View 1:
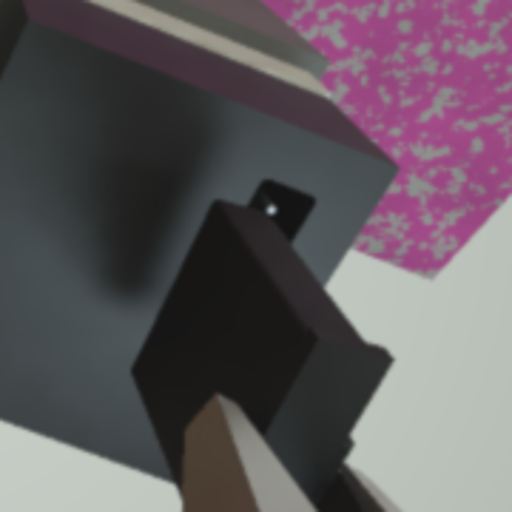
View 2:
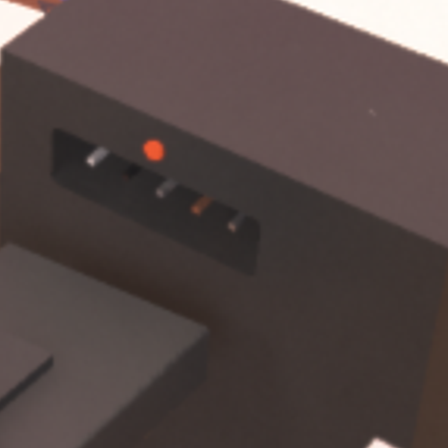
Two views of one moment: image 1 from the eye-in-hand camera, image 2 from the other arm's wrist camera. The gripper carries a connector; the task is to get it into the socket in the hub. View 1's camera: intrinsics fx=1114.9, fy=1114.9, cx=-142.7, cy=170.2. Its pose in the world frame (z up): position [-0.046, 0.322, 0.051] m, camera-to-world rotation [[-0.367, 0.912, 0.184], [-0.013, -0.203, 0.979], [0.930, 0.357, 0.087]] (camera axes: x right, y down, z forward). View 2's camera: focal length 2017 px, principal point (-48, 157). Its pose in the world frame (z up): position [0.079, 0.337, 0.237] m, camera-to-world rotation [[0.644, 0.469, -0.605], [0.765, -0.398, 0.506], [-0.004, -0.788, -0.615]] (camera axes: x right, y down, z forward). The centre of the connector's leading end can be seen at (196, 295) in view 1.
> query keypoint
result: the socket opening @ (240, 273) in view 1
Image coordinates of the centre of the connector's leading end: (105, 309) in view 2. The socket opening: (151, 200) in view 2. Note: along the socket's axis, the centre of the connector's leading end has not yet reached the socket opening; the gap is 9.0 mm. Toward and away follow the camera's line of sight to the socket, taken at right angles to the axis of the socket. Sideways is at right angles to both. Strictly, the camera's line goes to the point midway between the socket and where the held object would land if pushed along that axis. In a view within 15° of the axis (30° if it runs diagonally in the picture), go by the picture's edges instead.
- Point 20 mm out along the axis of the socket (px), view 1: (289, 361)
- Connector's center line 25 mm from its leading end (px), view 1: (271, 431)
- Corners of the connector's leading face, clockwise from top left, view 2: (8, 240), (211, 326), (207, 382), (8, 293)
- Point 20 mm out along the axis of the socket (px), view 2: (31, 307)
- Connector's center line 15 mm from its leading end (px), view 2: (14, 386)
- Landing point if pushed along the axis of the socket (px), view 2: (156, 262)
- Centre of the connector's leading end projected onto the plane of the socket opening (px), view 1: (179, 259)

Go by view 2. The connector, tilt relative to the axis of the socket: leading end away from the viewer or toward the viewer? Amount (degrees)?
Away, 3.5°

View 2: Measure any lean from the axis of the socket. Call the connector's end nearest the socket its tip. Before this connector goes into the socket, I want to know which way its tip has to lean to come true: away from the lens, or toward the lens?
Toward the lens

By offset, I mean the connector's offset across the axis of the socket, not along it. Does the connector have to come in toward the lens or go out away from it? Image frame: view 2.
in

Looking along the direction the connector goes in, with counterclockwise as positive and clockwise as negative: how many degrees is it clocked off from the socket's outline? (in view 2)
4.0°

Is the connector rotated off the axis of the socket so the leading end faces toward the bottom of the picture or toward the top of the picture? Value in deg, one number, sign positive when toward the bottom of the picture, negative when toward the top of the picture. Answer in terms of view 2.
2.0

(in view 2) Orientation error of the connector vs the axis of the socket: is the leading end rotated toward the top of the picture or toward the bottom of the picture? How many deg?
Down, 2.0°

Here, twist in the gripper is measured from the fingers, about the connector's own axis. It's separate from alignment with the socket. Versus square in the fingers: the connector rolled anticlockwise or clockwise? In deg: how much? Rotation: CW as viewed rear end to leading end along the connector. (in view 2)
Anticlockwise, 13.7°

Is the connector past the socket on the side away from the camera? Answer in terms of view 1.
No

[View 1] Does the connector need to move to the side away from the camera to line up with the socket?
Yes
